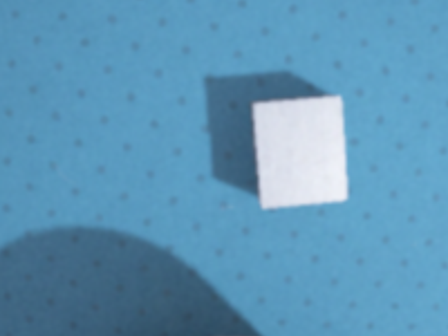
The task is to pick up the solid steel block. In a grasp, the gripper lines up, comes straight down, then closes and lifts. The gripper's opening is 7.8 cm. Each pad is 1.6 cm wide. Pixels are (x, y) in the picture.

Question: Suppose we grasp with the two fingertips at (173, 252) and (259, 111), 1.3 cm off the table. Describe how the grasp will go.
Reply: A finger hits the solid steel block on the way in.
